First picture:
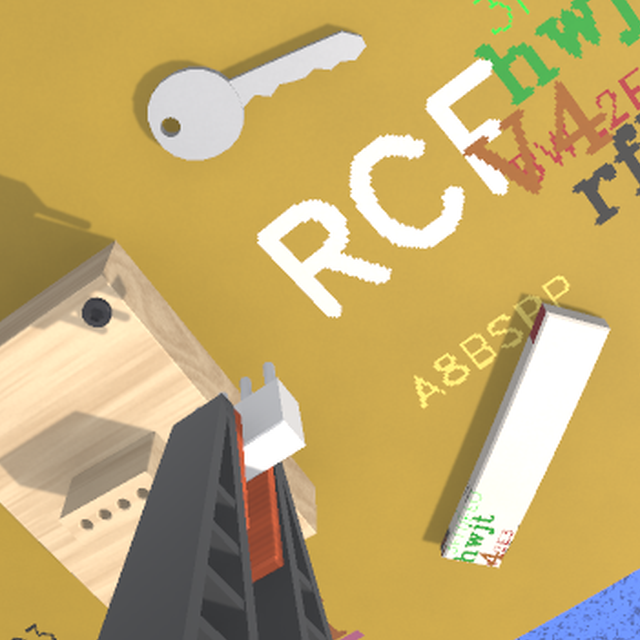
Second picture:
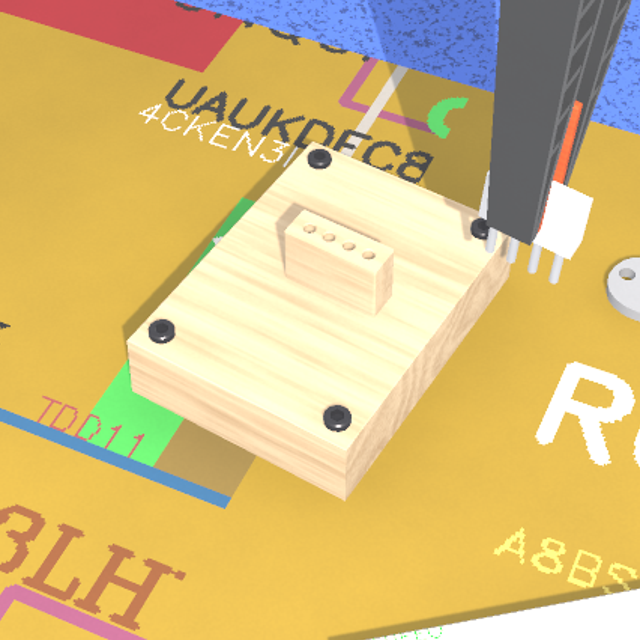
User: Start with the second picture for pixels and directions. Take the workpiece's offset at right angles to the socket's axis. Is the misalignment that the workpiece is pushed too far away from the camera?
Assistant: No
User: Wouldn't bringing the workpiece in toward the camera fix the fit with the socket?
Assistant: No
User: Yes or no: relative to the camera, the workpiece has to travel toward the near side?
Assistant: No
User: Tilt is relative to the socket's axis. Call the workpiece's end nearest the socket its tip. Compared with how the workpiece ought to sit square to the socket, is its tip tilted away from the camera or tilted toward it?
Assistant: Away from the camera
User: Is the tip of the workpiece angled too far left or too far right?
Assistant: Too far left
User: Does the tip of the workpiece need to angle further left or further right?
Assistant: Further right
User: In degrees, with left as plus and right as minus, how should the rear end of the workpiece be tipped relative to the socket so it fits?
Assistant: +4°
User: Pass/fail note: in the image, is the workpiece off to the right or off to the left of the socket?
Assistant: Off to the right
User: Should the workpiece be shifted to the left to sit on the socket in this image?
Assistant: Yes
